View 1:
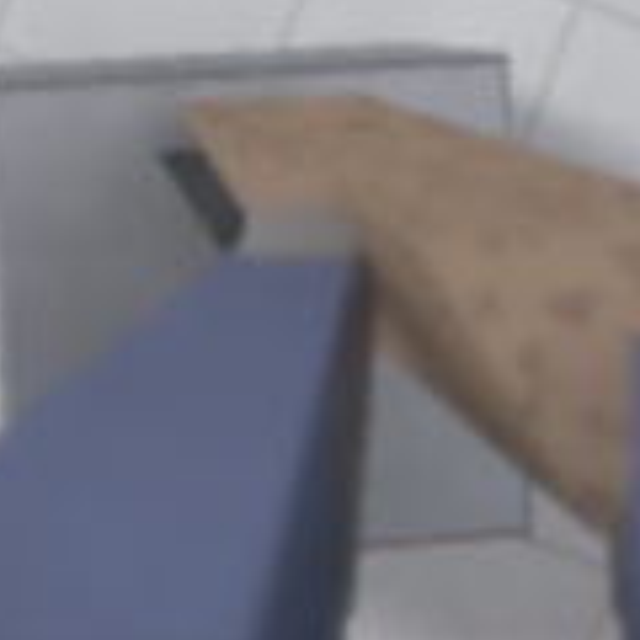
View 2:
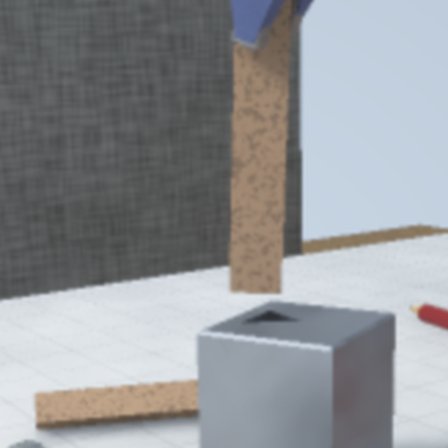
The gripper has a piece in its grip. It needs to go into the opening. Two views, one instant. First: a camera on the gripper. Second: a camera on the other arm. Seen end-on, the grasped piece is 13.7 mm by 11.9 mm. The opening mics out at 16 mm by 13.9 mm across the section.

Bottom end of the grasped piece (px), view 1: (269, 150)
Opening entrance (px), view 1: (264, 205)
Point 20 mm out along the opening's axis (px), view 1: (292, 229)
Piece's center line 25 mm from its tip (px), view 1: (325, 182)
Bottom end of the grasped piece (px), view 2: (255, 290)
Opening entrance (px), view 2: (270, 317)
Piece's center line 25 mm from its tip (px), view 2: (257, 196)
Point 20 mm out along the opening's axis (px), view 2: (269, 243)
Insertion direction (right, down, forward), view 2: [0.03, 0.96, 0.26]
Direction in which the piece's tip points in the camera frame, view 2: [-0.01, 0.97, 0.24]
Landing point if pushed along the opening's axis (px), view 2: (255, 316)
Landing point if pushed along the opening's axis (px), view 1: (260, 145)

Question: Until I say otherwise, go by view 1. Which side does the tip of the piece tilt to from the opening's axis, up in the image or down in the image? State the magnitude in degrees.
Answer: 1° up

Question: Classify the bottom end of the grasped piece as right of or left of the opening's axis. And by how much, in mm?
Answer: 0.2 mm left

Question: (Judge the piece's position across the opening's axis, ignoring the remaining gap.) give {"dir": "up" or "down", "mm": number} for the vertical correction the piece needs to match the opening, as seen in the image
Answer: {"dir": "down", "mm": 4.6}

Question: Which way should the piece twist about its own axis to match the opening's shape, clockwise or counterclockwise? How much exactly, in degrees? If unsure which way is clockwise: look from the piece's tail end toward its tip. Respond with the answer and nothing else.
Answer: 1° counterclockwise

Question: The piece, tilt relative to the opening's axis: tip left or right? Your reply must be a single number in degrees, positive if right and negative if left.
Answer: -3

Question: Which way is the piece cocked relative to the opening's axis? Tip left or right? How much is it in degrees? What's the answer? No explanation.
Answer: 3° left

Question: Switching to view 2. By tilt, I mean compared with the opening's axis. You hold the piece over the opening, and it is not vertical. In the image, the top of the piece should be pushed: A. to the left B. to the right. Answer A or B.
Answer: A

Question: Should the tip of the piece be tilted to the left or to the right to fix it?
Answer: The tip should be tilted to the right.

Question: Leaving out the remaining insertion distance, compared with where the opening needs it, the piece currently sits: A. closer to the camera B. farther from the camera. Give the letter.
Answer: B

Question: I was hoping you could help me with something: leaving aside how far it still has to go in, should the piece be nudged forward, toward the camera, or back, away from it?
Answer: forward
